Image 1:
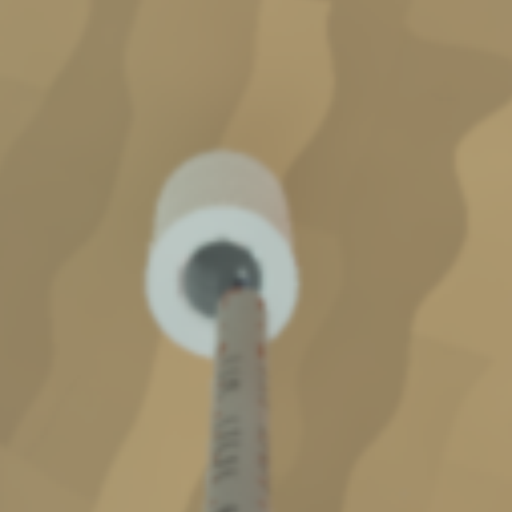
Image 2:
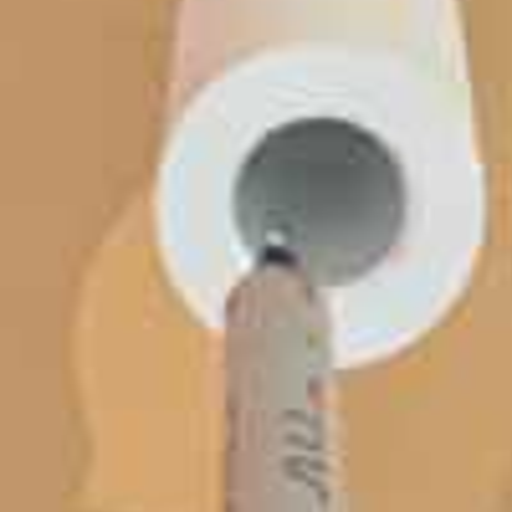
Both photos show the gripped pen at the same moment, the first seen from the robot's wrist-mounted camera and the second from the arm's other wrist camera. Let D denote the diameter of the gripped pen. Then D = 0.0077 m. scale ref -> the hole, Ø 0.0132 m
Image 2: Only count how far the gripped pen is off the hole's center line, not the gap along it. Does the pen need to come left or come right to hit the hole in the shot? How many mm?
Right, 3.4 mm
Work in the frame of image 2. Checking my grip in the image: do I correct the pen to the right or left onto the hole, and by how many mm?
Right, 3.4 mm
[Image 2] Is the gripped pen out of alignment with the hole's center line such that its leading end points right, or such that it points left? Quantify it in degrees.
1.2 deg left
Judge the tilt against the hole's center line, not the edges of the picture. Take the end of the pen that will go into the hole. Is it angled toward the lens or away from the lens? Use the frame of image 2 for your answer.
Away from the lens
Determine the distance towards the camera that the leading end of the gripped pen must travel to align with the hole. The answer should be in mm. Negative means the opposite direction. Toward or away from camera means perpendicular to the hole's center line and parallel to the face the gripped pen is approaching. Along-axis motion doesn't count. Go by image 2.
1.9
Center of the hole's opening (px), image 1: (222, 282)
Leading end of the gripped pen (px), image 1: (243, 273)
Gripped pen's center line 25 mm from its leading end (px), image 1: (241, 335)
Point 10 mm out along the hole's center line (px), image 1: (222, 303)
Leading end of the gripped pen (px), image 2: (274, 238)
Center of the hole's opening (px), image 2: (319, 207)
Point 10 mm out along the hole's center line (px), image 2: (320, 259)
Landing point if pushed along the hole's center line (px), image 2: (274, 231)
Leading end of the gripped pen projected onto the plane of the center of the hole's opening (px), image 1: (242, 271)
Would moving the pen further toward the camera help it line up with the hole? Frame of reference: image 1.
No
